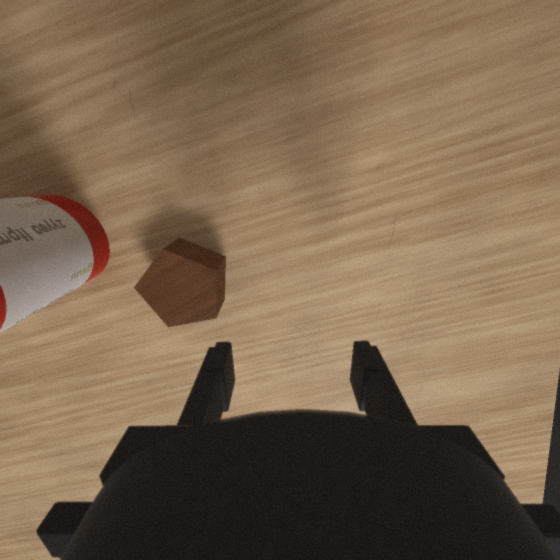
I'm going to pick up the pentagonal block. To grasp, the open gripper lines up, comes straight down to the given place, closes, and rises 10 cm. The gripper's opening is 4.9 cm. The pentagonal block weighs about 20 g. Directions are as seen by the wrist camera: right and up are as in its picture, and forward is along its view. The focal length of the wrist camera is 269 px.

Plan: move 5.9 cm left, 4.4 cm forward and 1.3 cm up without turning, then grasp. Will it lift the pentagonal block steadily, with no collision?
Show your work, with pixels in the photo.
Open fingertips: (145, 315) and (229, 315)
Their height above the table: 1.7 cm
Way in: clear.
The fingers overlap it by 0.7 cm from their tips.
Width at the pads: 3.5 cm
Once gripped, the pads press on it about 20° from head-on.
Weight: about 20 g
Center of mass: (187, 283), 1.6 cm horizontally from the middle of where it's gripped
The pads can hold that.
Answer: Yes
